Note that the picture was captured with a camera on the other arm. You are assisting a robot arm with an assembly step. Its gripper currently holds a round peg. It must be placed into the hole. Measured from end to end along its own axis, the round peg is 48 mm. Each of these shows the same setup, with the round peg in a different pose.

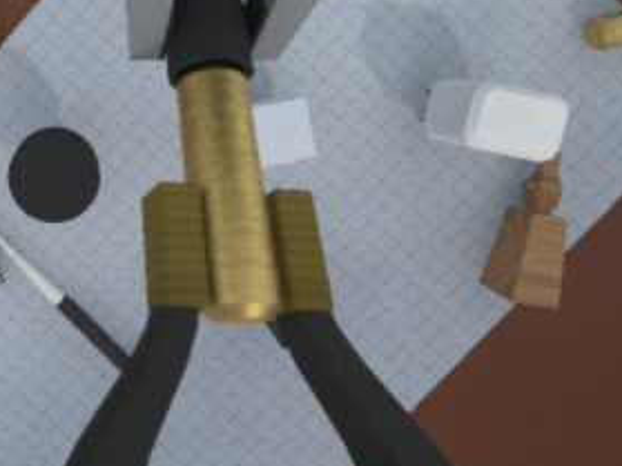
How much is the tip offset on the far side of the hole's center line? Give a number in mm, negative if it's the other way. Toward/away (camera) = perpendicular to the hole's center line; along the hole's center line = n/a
0.0
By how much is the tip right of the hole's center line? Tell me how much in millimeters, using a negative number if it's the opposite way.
0.0
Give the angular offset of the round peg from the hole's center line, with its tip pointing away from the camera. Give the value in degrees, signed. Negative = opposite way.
0

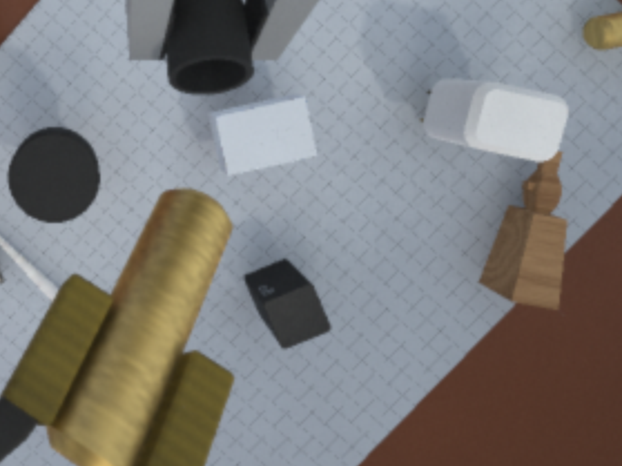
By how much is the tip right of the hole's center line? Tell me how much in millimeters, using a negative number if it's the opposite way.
-5.1
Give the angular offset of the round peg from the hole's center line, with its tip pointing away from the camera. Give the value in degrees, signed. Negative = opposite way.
+17
